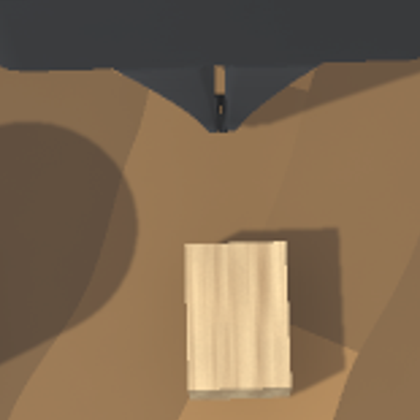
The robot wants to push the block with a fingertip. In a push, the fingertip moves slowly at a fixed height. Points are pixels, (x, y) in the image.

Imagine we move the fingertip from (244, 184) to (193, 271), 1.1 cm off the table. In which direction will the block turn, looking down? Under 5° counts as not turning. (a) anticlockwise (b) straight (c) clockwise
a
